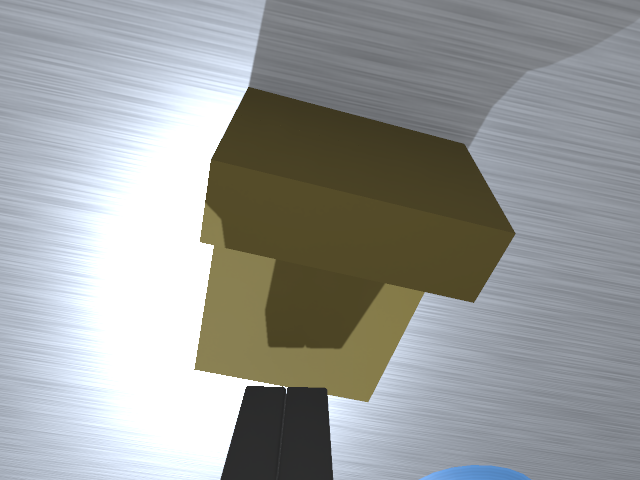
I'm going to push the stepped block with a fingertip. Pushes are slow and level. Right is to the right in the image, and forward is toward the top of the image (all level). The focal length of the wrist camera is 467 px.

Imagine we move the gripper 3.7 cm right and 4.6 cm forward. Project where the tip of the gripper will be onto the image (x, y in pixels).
[471, 257]

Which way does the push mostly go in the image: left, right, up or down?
right

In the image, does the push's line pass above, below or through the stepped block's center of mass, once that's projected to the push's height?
Below it

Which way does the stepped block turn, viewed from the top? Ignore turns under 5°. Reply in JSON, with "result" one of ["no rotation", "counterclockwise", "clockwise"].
{"result": "counterclockwise"}
